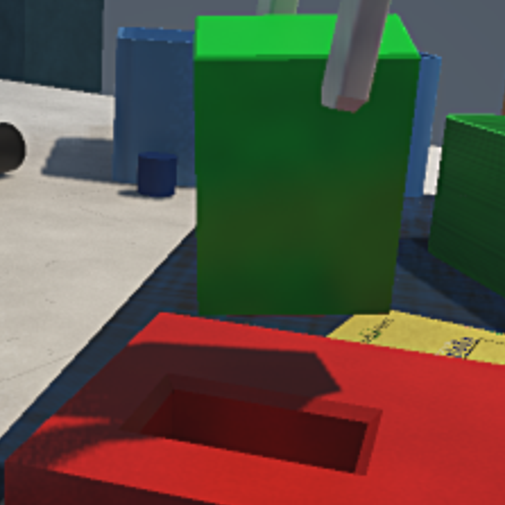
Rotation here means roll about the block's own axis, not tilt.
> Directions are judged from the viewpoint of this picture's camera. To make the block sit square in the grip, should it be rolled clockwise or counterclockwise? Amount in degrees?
Counterclockwise, 20°
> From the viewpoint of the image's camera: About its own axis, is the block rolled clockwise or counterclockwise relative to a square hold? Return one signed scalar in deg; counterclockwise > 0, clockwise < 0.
-20
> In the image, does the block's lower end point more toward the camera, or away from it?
Away
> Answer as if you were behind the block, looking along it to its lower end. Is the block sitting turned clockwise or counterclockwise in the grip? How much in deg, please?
Clockwise, 20°
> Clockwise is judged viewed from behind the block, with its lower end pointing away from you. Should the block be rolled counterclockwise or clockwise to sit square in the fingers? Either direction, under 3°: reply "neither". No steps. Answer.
Counterclockwise
